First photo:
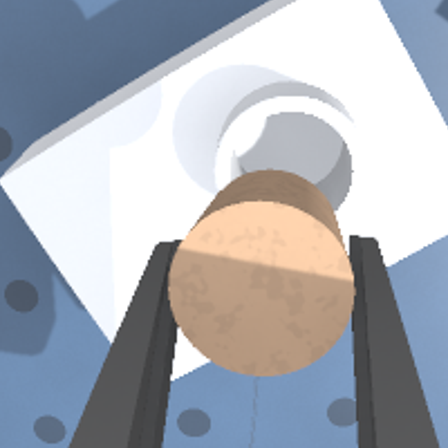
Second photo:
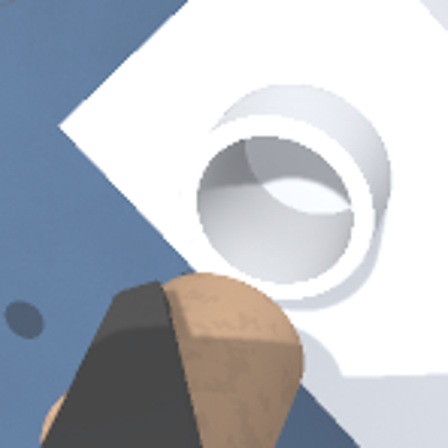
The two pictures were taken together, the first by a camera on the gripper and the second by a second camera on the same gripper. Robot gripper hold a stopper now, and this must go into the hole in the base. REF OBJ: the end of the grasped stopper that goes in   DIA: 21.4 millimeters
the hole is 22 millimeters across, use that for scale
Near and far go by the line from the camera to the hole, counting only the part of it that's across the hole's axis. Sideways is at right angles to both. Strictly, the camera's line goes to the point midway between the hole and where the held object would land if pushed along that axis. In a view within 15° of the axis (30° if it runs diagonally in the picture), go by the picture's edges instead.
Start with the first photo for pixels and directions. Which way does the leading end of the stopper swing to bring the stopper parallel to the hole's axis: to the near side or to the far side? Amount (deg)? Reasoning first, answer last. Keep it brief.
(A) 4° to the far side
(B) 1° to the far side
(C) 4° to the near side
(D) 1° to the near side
Leading end at [270, 236]
20 mm back along its center line: [262, 282]
If it were straight, that would be at [271, 292]
The difference has a component of 10.0 px to the near side
At about 7.34 px/mm, that's 10.0 / 7.34 = 1.4 mm
Its tail end leans asin(1.4 / 20) = 4° that way, so its leading end points to the far side
So: C
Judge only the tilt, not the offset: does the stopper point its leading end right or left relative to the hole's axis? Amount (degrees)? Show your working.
Leading end at [270, 236]
20 mm back along its center line: [262, 282]
If it were straight, that would be at [271, 292]
The difference has a component of 8.2 px left
At about 8.01 px/mm, that's 8.2 / 8.01 = 1.0 mm
Its tail end leans asin(1.0 / 20) = 3° that way, so its leading end points right
So: 3° right
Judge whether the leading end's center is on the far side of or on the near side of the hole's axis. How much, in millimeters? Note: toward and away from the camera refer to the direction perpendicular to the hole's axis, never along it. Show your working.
The first photo: leading end at [270, 236], hole at [291, 171]
The second photo: leading end at [221, 347], hole at [273, 212]
Let g be the gap along the axis, d the offset away from the first photo's camera, and s the offset to the right in the first photo
s ≈ -3.7 mm
In the first photo it looks 9.1 mm out along the axis: 0.28 g + 0.96 d + 0.04 s = 9.1
In the second photo it looks 16.3 mm out along the axis: 0.49 g - 0.62 d - 0.61 s = 16.3
Solving: g = 29.8 mm, d = 0.9 mm
So: 0.9 mm to the far side
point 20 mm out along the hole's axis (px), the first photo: [294, 208]
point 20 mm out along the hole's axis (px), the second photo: [230, 280]
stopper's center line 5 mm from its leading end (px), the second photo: [206, 372]
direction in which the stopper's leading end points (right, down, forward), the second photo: [0.41, -0.54, 0.73]
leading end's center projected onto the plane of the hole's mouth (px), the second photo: [287, 236]
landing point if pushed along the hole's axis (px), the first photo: [270, 177]
